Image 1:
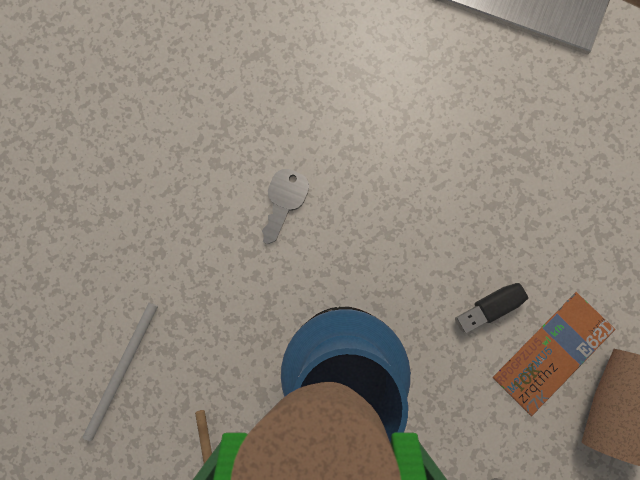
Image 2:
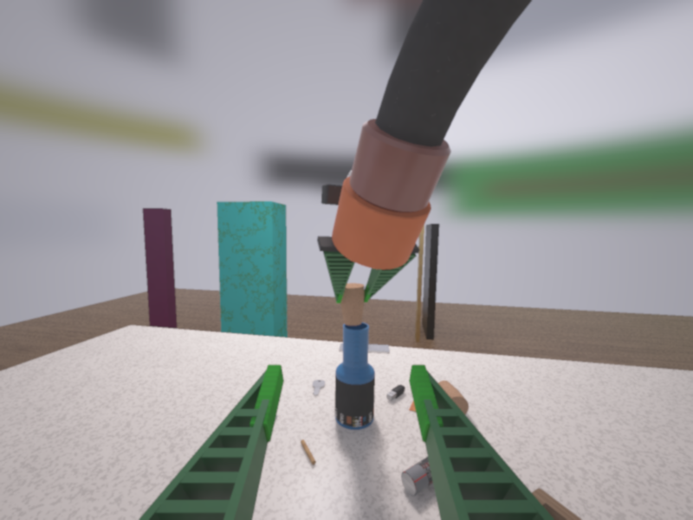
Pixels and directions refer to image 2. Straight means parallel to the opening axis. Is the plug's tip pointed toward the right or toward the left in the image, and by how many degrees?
Toward the right, 2°
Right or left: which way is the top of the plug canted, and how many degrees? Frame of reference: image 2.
Left, 2 degrees
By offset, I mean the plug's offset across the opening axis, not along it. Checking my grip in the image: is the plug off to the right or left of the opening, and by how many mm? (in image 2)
Left, 4 mm
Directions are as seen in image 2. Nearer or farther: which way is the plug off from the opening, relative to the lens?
Nearer
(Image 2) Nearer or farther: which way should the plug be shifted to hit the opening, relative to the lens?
Farther
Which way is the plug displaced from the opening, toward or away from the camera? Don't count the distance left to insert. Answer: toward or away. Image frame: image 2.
toward
